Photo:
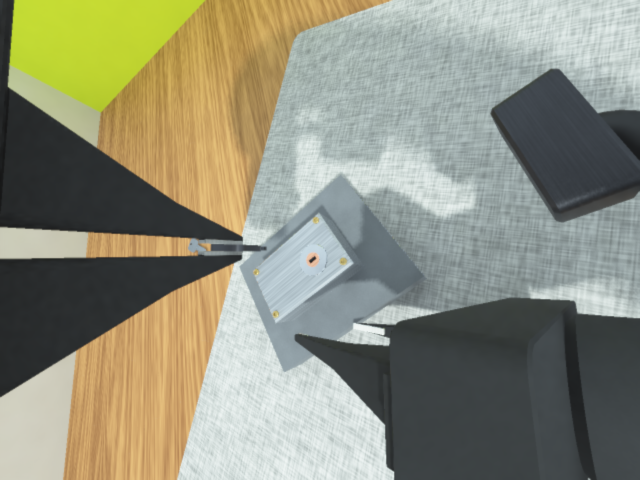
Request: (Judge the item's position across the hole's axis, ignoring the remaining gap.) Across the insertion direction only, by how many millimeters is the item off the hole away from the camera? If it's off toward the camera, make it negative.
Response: +12.0 mm

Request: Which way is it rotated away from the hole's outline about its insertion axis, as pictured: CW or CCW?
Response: CW

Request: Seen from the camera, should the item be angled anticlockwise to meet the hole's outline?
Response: Yes

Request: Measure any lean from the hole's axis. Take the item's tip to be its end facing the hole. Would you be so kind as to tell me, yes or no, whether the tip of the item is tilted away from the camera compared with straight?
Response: Yes

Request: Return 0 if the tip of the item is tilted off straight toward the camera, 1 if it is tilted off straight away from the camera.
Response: 1

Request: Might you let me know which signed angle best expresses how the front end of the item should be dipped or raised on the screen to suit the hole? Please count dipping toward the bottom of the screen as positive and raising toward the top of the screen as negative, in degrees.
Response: +7°

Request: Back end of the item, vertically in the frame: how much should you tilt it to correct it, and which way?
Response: 7°, up

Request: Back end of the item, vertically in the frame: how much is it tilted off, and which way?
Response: 7°, down
